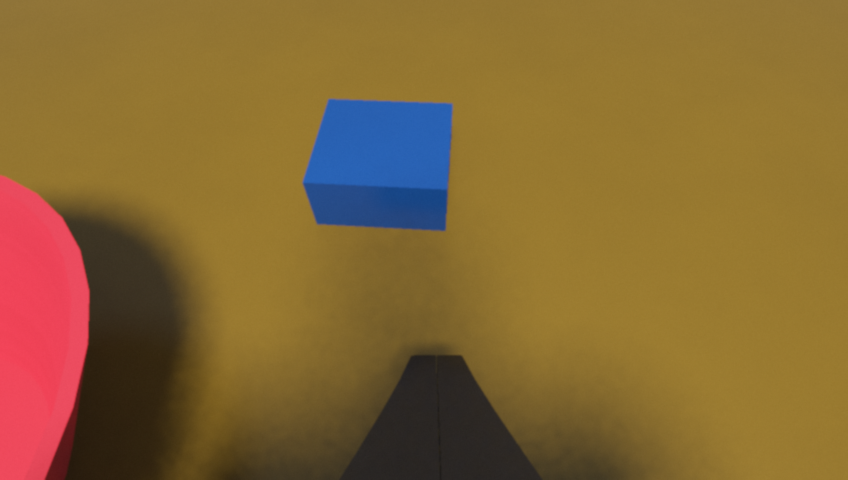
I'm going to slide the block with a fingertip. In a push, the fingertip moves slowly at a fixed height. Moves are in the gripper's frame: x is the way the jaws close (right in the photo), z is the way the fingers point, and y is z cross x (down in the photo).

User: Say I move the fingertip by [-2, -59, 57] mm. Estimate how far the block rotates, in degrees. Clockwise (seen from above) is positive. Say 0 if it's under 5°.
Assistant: -33
